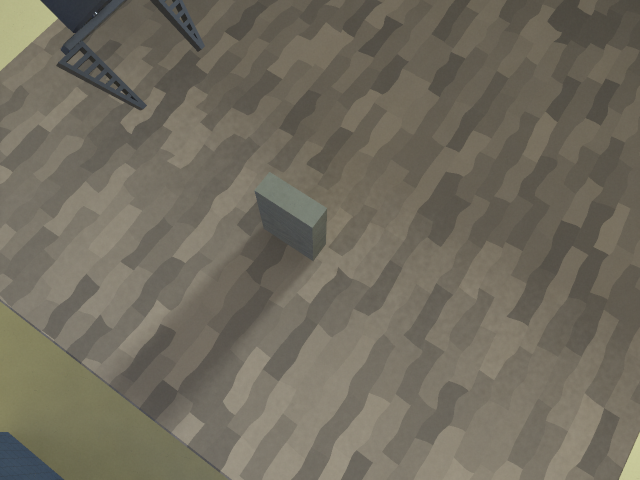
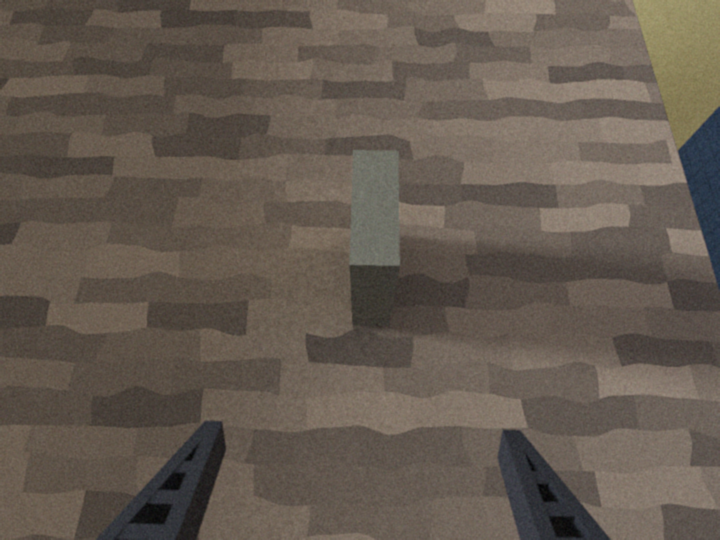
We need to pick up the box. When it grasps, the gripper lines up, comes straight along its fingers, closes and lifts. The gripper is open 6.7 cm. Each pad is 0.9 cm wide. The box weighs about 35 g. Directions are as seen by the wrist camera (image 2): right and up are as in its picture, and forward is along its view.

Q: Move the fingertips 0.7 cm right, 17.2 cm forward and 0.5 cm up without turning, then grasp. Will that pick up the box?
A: No.

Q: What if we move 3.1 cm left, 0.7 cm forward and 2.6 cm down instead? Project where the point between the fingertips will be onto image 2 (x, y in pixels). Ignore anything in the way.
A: (242, 529)

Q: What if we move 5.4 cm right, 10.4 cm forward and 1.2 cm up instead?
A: (480, 335)

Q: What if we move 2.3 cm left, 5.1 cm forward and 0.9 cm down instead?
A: (294, 416)

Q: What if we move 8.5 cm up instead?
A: (361, 90)
